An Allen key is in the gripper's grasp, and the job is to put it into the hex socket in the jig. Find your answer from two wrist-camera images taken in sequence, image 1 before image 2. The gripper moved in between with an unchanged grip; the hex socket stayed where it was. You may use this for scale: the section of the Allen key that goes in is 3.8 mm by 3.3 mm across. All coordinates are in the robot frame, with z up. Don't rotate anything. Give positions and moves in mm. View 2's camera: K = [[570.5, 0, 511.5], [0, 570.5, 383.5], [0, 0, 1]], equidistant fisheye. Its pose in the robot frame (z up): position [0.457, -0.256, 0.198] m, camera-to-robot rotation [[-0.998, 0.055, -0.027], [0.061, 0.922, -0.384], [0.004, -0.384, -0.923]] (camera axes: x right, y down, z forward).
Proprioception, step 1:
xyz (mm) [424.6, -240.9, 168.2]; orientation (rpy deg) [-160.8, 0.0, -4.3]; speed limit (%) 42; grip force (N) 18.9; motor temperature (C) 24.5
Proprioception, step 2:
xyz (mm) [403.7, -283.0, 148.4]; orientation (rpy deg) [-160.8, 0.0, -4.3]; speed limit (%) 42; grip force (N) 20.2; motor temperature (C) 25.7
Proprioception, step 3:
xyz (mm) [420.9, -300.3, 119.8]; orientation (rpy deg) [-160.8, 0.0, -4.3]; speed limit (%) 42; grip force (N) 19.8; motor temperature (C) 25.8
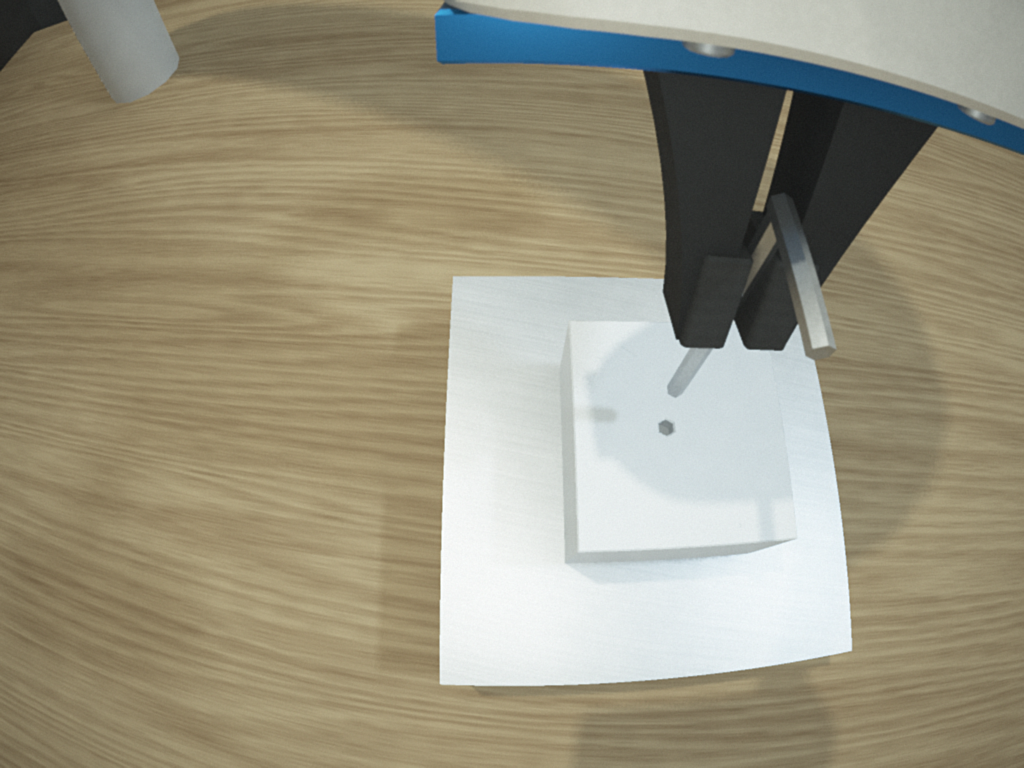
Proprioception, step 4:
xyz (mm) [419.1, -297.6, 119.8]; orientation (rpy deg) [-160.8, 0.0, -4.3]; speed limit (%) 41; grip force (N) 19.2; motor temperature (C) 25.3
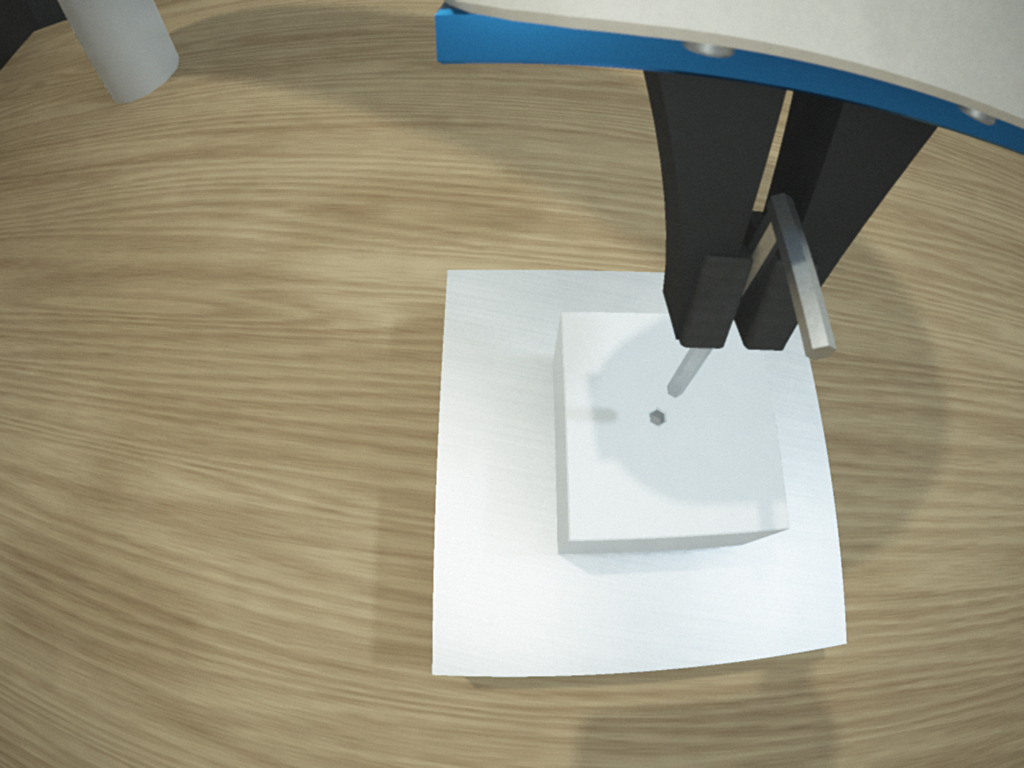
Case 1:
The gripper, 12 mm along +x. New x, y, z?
[431.1, -297.6, 119.8]
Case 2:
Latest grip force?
19.2 N
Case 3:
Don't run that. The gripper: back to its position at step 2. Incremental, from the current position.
[-15.4, 14.6, 28.6]
